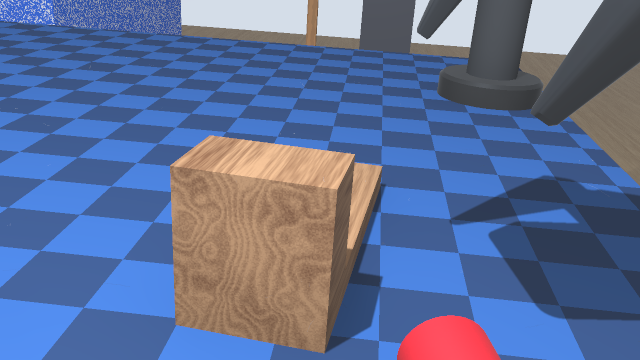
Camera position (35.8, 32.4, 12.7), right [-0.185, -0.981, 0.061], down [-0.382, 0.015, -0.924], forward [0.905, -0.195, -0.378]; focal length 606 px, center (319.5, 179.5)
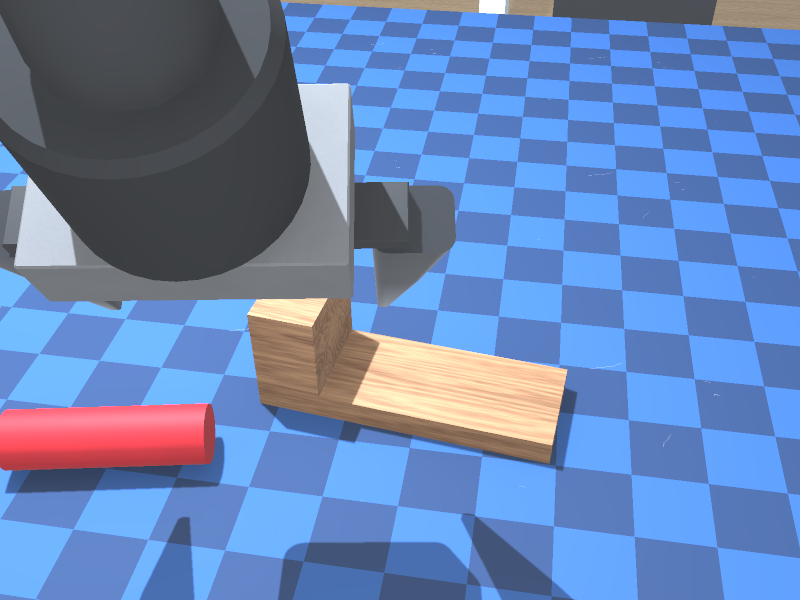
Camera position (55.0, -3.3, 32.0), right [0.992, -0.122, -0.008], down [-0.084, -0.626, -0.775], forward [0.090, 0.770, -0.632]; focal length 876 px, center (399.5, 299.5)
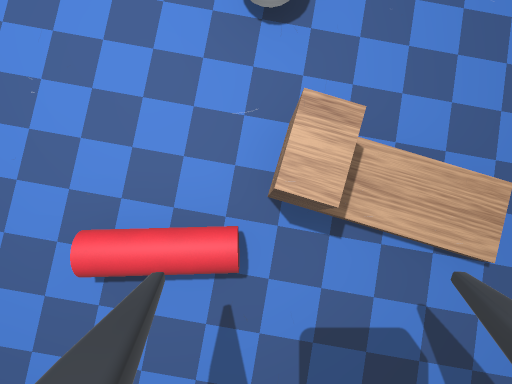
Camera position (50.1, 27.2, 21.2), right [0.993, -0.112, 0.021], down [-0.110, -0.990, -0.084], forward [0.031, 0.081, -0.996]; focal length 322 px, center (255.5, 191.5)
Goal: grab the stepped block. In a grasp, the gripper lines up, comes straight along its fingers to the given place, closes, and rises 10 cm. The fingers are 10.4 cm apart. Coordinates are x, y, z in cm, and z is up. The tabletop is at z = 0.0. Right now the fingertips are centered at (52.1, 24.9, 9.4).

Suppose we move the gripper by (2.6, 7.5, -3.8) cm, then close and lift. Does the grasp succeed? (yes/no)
yes

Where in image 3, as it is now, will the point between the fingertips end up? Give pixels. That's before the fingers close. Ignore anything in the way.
(328, 105)
